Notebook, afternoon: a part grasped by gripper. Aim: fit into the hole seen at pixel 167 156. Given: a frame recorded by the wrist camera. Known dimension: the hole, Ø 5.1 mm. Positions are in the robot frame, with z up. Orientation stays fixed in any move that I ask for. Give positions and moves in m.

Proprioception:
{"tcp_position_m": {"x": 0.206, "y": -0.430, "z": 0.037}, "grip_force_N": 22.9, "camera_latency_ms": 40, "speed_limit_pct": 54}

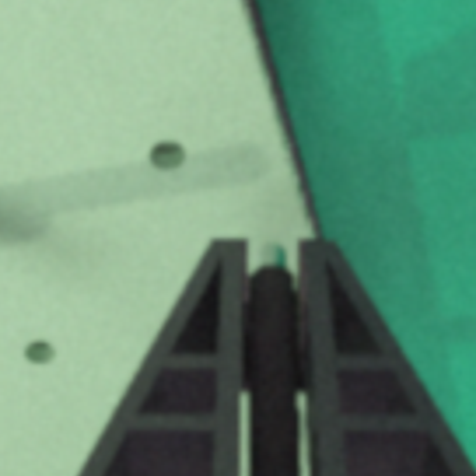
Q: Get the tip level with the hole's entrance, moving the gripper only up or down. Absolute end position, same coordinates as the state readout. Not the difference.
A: {"x": 0.206, "y": -0.430, "z": 0.029}

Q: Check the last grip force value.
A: 22.9 N
